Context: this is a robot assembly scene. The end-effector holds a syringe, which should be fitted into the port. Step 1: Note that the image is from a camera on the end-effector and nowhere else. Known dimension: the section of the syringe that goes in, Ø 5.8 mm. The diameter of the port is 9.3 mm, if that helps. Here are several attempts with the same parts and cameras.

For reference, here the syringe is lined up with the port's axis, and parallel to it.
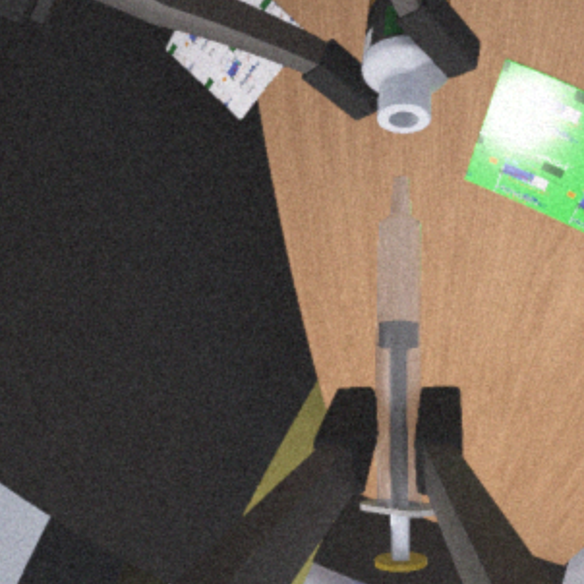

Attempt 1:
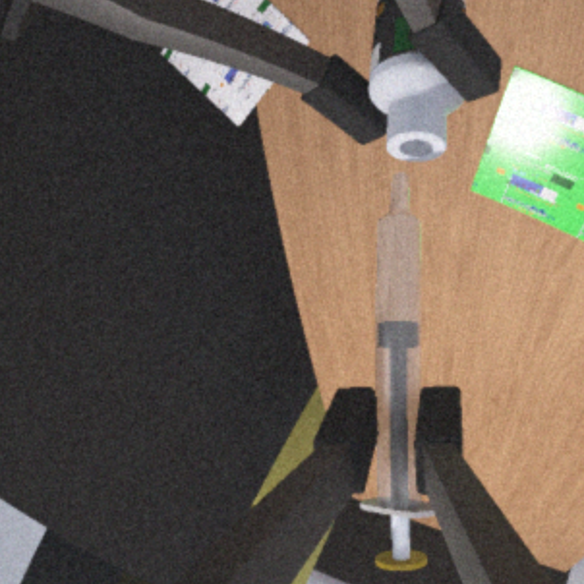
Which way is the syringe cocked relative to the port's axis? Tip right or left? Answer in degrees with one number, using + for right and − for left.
0
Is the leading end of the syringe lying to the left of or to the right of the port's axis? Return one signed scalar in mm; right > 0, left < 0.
-4.0
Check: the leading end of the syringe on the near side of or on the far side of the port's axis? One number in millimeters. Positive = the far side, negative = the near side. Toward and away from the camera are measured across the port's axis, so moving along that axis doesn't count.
8.2
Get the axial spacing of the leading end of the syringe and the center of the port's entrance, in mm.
4.5 mm

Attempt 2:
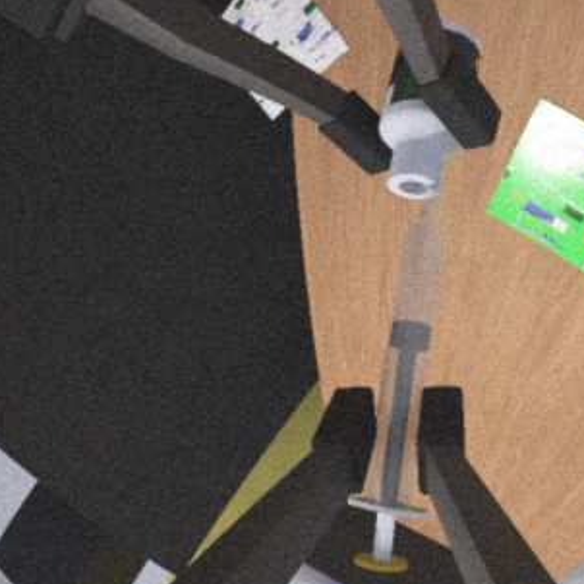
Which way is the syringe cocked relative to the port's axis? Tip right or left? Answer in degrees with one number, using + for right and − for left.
1
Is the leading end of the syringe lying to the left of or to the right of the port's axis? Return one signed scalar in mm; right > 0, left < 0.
6.0
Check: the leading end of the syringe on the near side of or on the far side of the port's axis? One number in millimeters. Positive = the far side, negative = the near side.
-2.7
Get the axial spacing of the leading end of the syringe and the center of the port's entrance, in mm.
0.3 mm

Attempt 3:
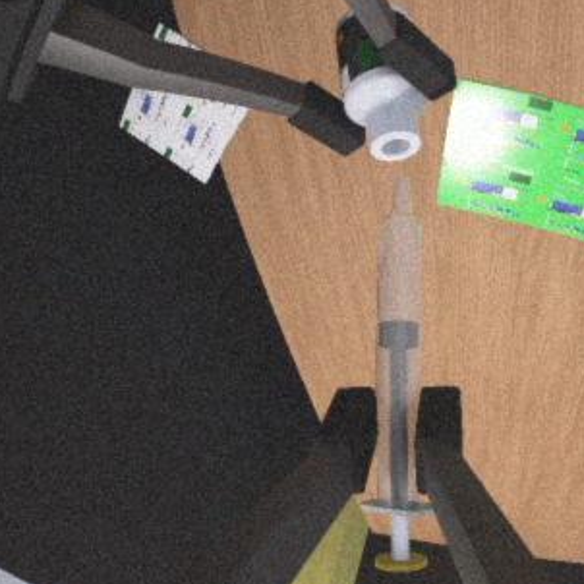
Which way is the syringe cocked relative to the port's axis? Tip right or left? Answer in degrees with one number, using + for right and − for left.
11
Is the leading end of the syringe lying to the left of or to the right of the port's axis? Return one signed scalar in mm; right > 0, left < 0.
-0.1
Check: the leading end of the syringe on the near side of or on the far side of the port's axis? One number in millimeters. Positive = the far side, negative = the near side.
-7.1
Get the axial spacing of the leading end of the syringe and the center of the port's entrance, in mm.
16.9 mm

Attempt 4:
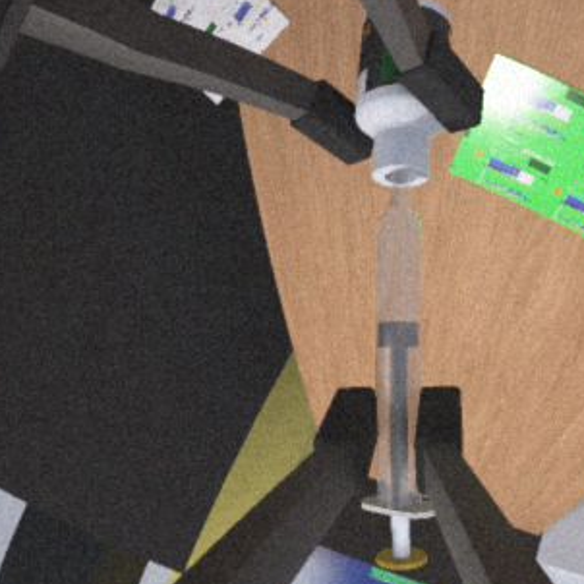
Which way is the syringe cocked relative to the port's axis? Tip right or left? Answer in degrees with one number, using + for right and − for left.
0
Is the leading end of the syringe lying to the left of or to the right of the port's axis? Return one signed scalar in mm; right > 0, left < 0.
0.0
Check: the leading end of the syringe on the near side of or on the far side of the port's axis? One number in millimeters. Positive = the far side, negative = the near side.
-4.6
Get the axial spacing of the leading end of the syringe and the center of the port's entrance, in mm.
0.1 mm
